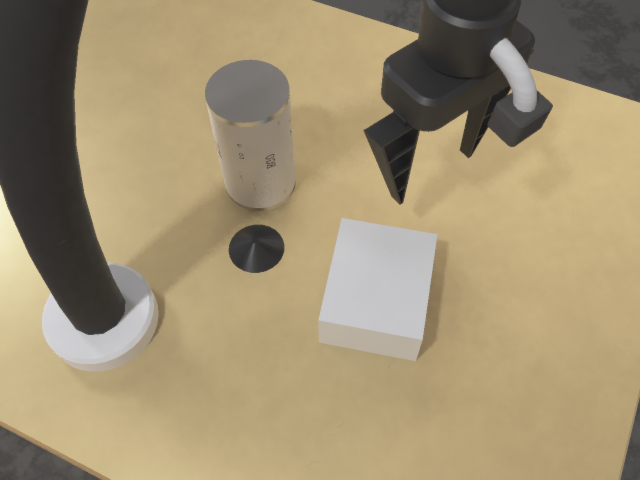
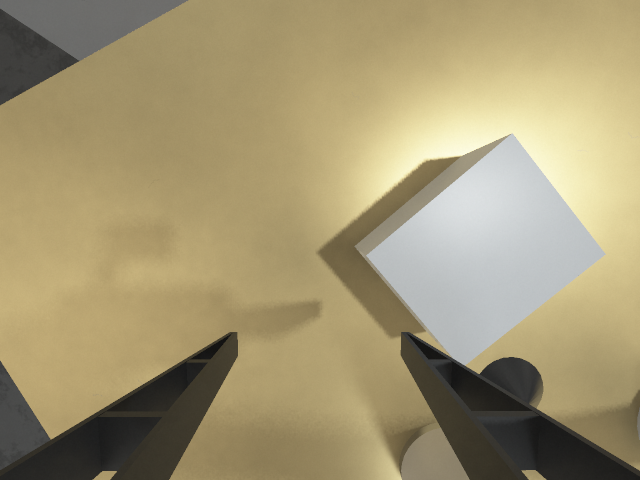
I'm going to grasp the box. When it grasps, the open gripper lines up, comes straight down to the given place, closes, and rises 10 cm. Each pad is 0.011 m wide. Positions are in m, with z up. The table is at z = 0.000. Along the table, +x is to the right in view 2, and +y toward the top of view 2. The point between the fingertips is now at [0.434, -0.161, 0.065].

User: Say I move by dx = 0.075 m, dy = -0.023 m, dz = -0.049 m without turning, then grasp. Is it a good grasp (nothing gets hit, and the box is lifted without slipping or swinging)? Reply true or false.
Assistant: false

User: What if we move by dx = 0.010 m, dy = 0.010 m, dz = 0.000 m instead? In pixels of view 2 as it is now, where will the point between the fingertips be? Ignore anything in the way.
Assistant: [342, 321]

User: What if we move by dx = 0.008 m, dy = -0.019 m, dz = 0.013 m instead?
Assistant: [339, 404]

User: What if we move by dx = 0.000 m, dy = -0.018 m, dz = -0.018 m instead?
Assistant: [319, 360]
